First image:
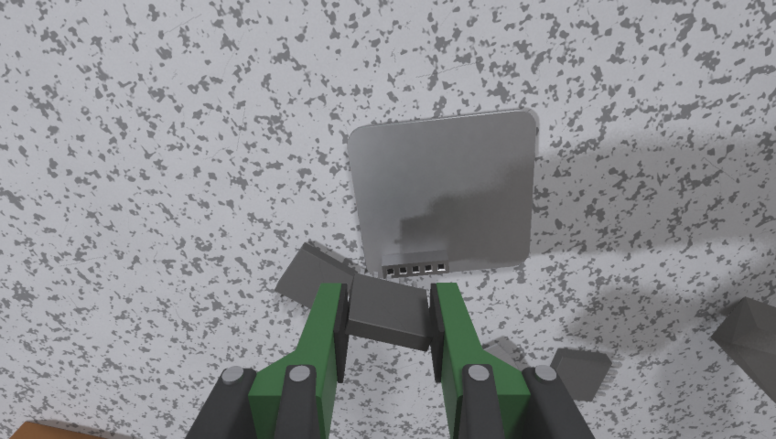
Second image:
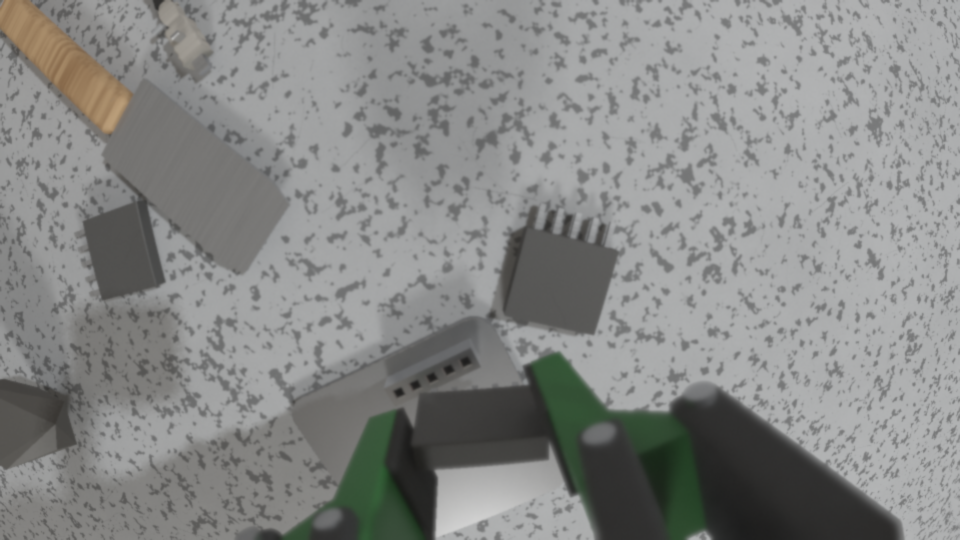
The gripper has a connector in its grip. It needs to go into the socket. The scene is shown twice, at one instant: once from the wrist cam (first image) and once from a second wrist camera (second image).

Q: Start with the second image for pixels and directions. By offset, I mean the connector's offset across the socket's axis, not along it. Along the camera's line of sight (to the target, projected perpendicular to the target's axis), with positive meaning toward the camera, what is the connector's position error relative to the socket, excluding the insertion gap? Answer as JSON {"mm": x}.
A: {"mm": 1}

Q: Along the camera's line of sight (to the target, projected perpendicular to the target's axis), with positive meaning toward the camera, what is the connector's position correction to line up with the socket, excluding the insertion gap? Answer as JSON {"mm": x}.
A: {"mm": -1}

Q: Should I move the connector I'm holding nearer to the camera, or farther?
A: I should move it farther.

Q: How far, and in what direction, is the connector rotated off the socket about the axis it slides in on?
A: 23 degrees clockwise

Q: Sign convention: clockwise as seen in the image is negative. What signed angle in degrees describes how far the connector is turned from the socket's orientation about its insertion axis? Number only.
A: -23

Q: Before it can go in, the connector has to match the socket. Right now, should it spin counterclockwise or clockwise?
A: counterclockwise

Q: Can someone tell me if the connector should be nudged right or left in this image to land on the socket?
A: It should be nudged left.

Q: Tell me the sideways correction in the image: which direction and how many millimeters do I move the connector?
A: Left, 11 mm

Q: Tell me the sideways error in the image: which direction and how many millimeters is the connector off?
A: Right, 11 mm

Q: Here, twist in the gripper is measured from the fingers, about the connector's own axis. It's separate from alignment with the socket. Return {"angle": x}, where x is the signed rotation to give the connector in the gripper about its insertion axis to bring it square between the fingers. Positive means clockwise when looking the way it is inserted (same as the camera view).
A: {"angle": -17}

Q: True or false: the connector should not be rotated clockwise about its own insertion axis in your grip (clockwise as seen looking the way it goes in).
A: True
